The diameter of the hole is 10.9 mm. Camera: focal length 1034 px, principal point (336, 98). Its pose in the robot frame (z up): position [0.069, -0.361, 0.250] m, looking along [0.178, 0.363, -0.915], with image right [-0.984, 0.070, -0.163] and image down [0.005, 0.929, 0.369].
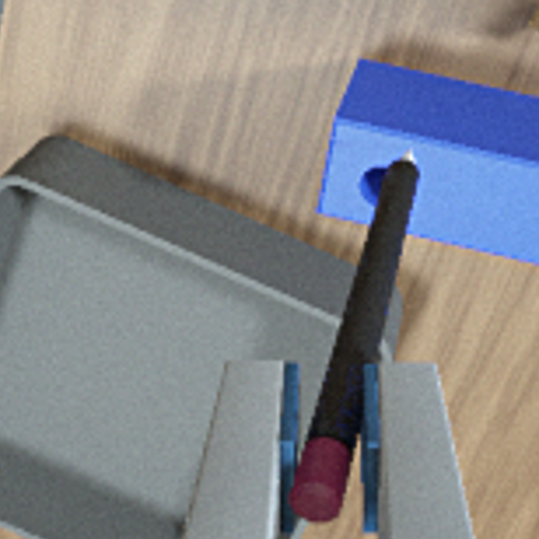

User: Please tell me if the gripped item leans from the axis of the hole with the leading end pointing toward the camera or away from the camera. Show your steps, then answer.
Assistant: Leading end at (409, 149)
50 mm back along its center line: (373, 284)
If it were straight, that would be at (380, 272)
The difference has a component of 14.4 px away from the camera
At about 5.01 px/mm, that's 14.4 / 5.01 = 2.9 mm
Its rear end leans asin(2.9 / 50) = 3° that way, so its leading end points toward the camera
So: Toward
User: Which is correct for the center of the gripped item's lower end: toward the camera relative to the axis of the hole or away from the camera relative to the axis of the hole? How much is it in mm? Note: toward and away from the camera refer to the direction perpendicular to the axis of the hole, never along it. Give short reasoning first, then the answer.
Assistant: Leading end at (409, 149), hole at (382, 187)
Gap along the axis ≈ 8.2 mm
Pushed straight in, it lands at (413, 134)
Its miss has a component of 58.7 px toward the camera
Scale that way ≈ 4.01 px/mm
Offset = 58.7 / 4.01 = 14.6 mm
So: Toward, 14.6 mm
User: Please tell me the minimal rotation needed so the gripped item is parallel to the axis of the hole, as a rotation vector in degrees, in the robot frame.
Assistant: [3, -2, 0]
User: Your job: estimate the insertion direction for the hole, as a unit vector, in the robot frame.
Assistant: [0.00, 0.00, -1.00]
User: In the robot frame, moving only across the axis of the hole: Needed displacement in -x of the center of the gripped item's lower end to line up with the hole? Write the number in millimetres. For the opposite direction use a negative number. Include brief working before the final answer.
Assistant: Move right ≈ -3.6 mm, along [-0.96, 0.27, 0.00]
Move away from the camera ≈ 14.6 mm, along [0.27, 0.96, 0.00]
x: -3.6 × -0.96 + 14.6 × 0.27 = 7.4 mm
So: -7.4
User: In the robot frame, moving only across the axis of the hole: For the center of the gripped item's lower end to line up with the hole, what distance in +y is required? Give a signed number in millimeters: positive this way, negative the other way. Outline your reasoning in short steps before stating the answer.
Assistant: Move right ≈ -3.6 mm, along [-0.96, 0.27, 0.00]
Move away from the camera ≈ 14.6 mm, along [0.27, 0.96, 0.00]
y: -3.6 × 0.27 + 14.6 × 0.96 = 13.0 mm
So: 13.0
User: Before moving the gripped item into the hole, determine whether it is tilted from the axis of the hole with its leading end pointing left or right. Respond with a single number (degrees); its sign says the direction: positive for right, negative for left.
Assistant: 1
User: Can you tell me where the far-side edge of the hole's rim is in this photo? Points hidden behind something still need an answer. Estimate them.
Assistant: (377, 207)
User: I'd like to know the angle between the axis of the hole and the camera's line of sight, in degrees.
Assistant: 28°
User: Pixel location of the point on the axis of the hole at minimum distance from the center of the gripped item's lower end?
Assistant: (378, 204)
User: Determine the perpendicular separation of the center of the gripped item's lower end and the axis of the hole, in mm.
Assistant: 15.1 mm
